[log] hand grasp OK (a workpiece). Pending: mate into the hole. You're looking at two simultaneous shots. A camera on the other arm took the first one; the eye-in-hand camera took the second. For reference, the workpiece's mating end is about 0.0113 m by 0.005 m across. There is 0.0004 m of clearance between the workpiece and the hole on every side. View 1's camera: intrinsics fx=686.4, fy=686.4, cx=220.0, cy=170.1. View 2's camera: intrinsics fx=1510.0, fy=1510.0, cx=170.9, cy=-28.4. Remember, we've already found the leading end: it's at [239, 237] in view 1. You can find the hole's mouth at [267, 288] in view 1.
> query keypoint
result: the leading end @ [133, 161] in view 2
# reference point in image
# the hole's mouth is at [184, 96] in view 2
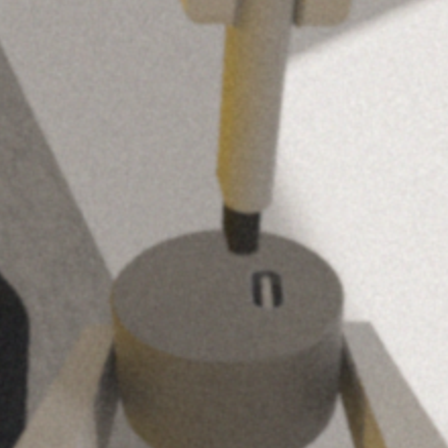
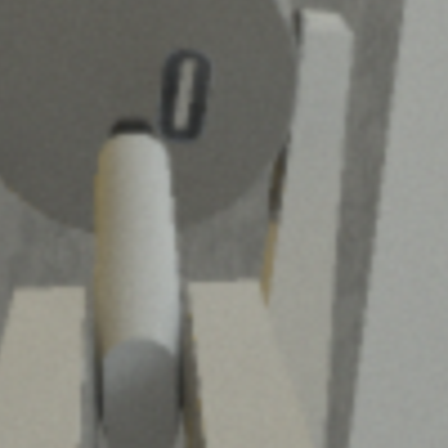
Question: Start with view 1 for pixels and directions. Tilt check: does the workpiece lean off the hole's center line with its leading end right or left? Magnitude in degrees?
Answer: Left, 5°
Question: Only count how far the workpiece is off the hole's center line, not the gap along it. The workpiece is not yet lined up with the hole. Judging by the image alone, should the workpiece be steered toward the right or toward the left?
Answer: Toward the right
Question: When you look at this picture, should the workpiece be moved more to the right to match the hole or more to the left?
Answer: right
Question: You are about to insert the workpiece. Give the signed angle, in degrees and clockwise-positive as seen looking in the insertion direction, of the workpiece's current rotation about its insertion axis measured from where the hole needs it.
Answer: -8°
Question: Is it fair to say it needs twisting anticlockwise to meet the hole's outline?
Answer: No
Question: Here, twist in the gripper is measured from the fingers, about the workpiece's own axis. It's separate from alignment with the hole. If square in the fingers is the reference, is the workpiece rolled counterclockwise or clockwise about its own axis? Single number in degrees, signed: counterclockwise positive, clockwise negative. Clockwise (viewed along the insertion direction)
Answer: 0
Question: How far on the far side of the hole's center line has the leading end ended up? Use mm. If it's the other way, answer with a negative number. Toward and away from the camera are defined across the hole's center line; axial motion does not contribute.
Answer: -5
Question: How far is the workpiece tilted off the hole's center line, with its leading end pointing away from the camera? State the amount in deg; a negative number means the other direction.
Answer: +2
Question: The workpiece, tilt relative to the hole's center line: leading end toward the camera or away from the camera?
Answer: Away
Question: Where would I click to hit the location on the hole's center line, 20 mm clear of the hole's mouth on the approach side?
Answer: [268, 191]
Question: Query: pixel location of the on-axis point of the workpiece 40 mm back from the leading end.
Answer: [258, 3]
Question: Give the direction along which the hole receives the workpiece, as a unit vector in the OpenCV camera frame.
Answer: [0.02, 0.91, 0.42]
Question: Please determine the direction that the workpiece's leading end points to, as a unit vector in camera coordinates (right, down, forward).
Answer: [-0.06, 0.89, 0.46]
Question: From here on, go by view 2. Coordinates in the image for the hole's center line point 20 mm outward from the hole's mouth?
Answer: [179, 152]
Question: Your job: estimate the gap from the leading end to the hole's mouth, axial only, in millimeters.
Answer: 14 mm
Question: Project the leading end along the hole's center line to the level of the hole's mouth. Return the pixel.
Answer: [139, 122]
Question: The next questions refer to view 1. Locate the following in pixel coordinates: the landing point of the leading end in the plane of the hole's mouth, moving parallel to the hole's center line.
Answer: [239, 303]
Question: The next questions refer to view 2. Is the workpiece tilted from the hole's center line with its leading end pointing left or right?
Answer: Left
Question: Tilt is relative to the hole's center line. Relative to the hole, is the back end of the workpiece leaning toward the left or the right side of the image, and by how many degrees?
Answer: Toward the right side, 4 degrees
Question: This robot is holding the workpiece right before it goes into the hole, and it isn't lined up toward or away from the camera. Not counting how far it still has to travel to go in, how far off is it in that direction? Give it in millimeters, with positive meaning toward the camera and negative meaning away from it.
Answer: -4 mm
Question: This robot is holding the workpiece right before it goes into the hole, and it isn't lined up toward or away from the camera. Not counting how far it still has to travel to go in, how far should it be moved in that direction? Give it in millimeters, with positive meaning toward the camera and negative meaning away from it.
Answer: +4 mm
